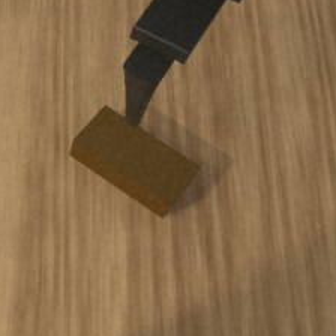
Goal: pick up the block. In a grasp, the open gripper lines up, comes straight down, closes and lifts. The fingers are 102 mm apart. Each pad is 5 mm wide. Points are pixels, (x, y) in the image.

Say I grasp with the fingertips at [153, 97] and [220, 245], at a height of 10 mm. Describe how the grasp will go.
It slips out as the fingers close.
